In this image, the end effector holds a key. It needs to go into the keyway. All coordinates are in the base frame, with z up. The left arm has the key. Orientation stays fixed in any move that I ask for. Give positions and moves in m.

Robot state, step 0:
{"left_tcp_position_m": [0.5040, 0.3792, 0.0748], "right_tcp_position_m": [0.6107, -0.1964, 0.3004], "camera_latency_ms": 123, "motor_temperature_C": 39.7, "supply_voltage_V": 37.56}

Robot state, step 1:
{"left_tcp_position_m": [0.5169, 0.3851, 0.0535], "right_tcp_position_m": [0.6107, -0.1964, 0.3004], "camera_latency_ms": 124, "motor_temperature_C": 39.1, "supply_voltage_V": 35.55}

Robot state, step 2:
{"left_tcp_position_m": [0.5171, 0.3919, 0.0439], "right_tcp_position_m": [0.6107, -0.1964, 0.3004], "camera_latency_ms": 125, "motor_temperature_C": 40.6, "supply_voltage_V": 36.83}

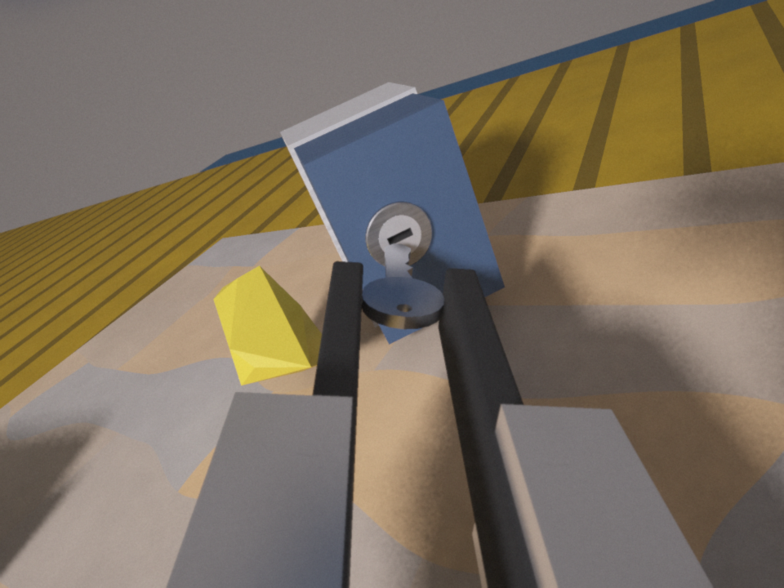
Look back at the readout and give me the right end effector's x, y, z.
[0.6107, -0.1964, 0.3004]
